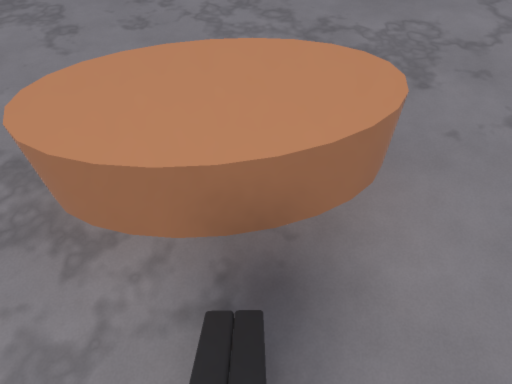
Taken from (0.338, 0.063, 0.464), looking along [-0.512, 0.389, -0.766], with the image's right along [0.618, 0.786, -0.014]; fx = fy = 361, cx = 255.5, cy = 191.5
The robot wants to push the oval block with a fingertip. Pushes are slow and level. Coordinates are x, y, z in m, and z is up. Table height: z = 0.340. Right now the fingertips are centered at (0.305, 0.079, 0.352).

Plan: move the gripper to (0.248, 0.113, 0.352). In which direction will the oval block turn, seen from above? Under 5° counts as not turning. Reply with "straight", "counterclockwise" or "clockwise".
straight

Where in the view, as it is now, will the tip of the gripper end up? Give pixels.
(219, 179)

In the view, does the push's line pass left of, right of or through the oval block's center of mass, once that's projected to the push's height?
Through it
